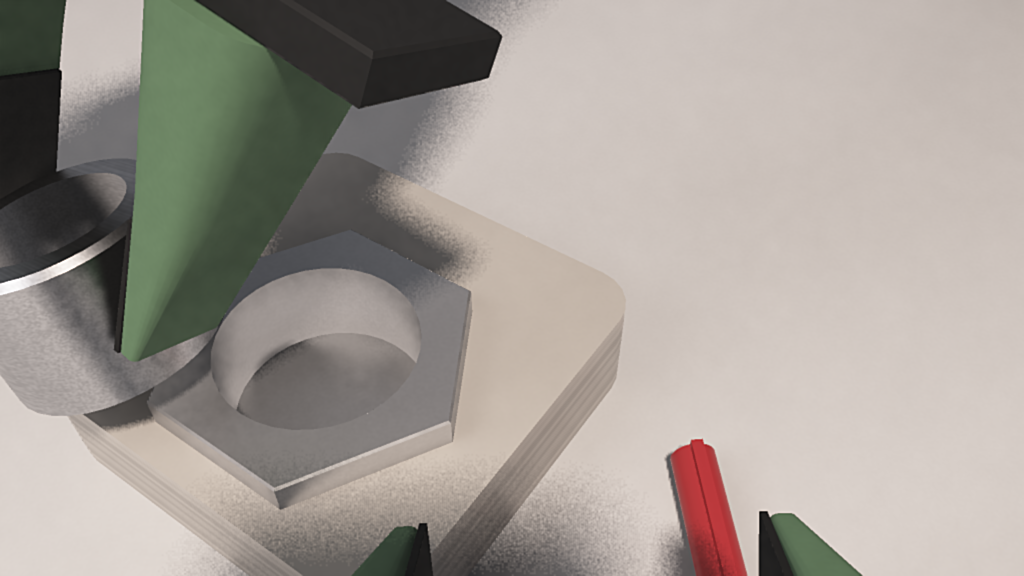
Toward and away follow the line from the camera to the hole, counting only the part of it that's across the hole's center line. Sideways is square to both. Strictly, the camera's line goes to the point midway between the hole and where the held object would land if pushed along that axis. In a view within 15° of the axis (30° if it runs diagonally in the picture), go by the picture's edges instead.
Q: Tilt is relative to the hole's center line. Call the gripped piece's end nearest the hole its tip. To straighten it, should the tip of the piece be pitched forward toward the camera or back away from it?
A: The tip should be pitched back away from the camera.
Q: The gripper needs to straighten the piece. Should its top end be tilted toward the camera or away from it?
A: toward
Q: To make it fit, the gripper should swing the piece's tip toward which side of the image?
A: Left
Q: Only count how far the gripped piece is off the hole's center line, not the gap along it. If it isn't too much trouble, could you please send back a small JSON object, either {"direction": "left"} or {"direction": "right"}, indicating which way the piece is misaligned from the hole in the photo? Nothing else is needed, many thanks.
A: {"direction": "left"}
